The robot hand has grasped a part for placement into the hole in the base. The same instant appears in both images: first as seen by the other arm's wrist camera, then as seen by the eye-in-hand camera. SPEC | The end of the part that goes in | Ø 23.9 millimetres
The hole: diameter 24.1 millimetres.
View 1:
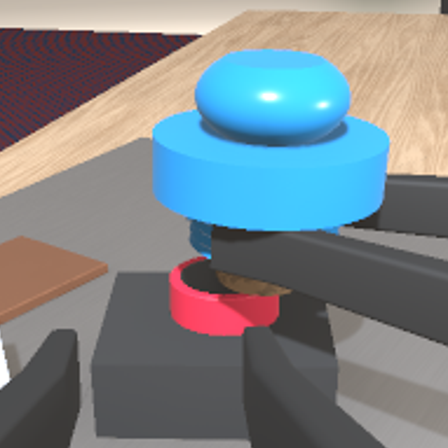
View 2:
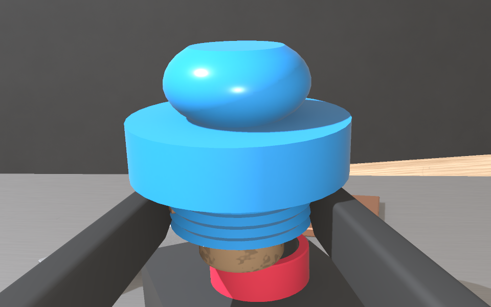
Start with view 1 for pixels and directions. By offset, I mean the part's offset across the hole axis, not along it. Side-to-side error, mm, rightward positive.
9.8 mm
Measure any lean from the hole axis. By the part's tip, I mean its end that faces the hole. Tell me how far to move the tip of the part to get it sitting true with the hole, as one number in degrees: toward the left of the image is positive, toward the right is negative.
-2°
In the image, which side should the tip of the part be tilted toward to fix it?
Right
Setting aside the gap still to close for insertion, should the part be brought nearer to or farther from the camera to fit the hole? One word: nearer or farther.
farther
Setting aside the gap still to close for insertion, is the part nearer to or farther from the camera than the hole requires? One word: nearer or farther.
nearer
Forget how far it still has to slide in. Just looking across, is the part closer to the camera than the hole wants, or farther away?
closer
